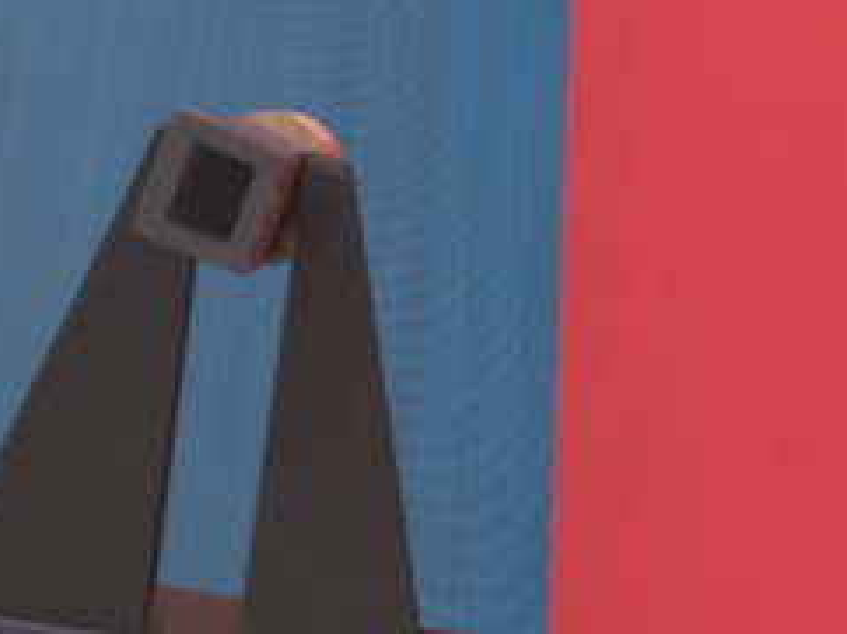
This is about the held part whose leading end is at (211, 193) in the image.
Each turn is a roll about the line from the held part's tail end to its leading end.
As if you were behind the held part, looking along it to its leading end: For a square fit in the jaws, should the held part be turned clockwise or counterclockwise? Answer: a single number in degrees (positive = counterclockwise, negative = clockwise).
-11.0
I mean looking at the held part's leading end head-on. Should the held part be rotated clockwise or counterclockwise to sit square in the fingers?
counterclockwise
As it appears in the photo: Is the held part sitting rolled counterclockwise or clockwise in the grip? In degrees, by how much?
clockwise, 11.0°
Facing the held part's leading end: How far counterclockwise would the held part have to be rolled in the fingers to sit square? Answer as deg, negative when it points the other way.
11.0
